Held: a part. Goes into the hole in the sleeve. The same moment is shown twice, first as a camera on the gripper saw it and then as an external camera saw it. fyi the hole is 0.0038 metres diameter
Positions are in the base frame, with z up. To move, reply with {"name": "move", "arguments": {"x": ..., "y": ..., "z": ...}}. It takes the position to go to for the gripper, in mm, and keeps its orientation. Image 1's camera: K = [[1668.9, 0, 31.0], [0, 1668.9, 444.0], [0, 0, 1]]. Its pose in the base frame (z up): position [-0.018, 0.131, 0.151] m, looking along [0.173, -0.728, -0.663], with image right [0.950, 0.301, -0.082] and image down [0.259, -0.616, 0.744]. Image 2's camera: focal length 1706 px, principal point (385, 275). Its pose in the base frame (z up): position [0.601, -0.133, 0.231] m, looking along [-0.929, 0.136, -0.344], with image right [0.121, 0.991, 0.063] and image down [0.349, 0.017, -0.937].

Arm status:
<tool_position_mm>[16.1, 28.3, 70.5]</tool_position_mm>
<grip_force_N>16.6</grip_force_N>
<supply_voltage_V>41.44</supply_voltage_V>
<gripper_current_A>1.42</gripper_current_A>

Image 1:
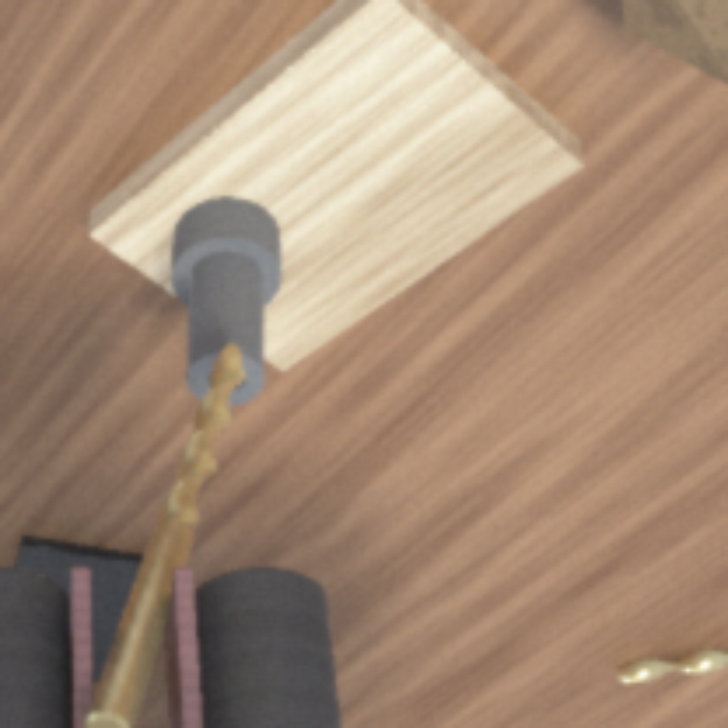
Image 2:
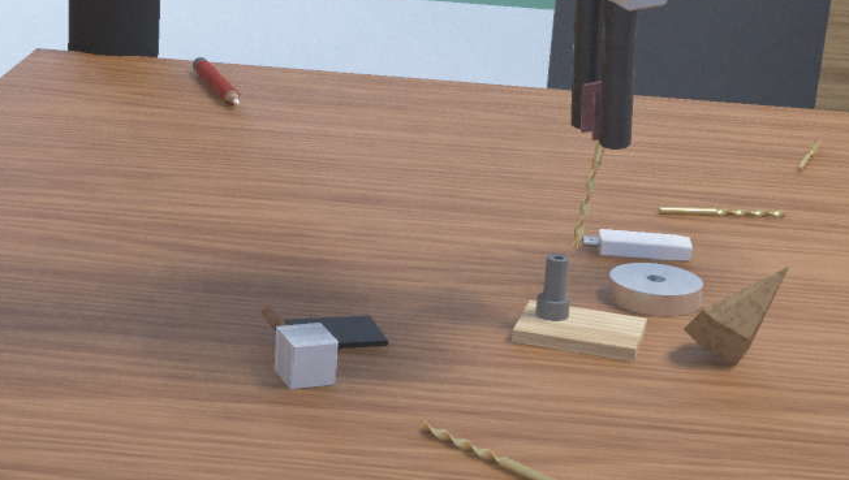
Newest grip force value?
16.6 N
